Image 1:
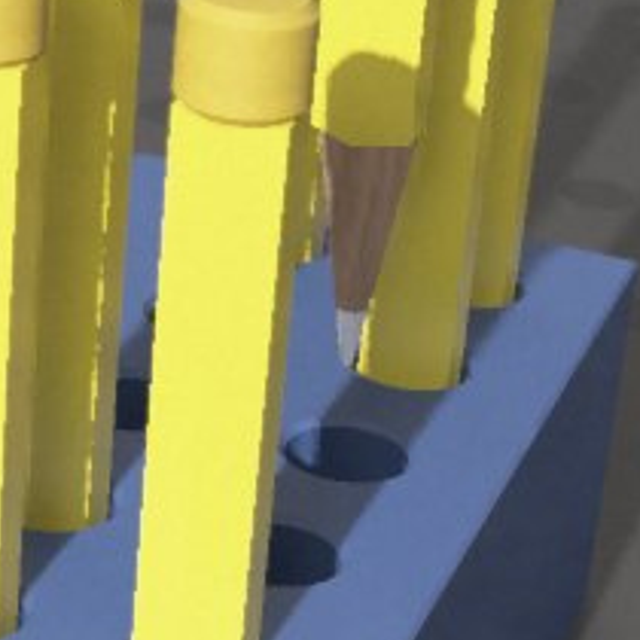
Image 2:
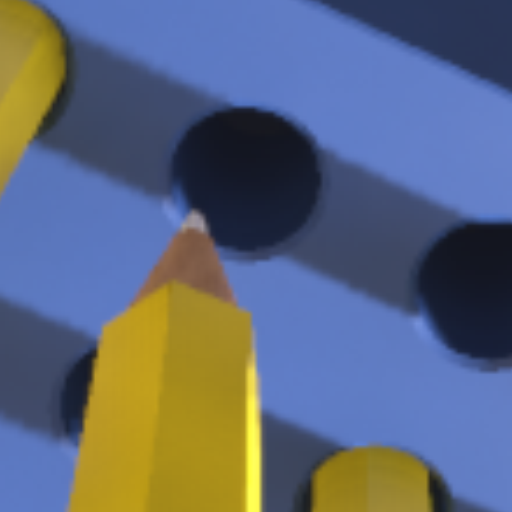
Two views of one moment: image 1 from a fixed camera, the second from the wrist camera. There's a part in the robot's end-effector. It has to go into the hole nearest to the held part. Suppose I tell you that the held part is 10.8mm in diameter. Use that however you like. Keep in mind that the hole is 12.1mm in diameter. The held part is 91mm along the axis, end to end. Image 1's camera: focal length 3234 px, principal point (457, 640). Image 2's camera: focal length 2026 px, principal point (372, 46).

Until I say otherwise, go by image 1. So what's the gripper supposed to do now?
Tilt the part's back end 3 degrees farther from the camera, pivoting on its leading end. Move the part 0.9 mm right and 3.2 mm closer to the camera. Then slide it straight in.
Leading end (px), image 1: (346, 362)
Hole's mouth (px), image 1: (347, 449)
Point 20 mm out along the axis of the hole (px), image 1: (368, 258)
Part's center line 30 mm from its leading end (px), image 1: (374, 72)
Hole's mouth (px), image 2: (244, 182)
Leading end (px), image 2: (194, 218)
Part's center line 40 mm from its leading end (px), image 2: (170, 471)
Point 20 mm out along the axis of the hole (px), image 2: (227, 274)
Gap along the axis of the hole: 7.6 mm
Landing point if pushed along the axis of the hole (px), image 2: (202, 186)
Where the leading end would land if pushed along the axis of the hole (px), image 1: (339, 432)
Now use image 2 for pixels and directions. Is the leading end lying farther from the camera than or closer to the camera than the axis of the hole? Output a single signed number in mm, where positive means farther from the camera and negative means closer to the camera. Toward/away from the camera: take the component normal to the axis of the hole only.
1.0
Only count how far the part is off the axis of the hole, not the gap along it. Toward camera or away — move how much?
1.0 mm toward the camera.
